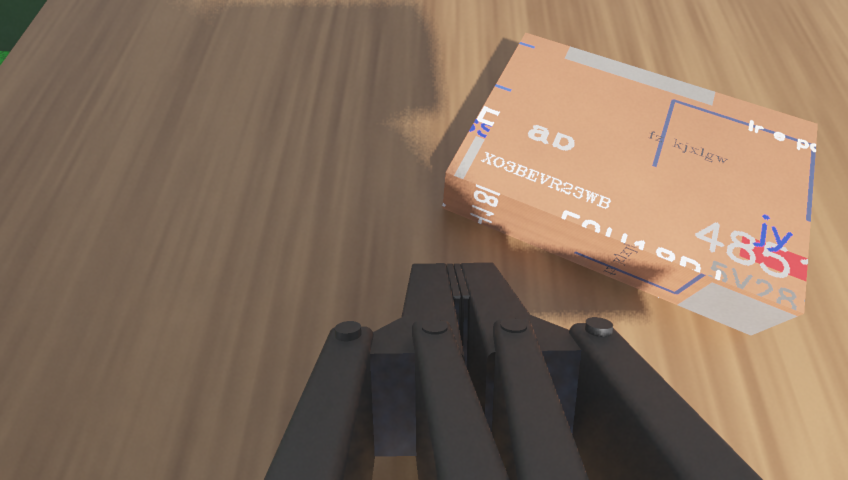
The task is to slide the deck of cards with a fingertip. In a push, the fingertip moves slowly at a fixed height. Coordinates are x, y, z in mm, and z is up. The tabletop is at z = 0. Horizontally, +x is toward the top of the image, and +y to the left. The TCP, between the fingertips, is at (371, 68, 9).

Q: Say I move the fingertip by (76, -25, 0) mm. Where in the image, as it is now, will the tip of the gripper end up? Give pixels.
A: (516, 98)

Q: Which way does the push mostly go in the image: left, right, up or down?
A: up

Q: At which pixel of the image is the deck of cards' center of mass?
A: (625, 167)

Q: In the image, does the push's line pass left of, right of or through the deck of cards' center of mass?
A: Left of it

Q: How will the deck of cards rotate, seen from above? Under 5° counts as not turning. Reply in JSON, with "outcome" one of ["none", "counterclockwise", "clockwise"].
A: {"outcome": "clockwise"}

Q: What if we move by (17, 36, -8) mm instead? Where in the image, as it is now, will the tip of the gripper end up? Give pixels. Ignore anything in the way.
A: (333, 257)

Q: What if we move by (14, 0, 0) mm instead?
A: (451, 254)

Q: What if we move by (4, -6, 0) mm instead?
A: (474, 285)

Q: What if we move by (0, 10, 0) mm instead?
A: (417, 299)
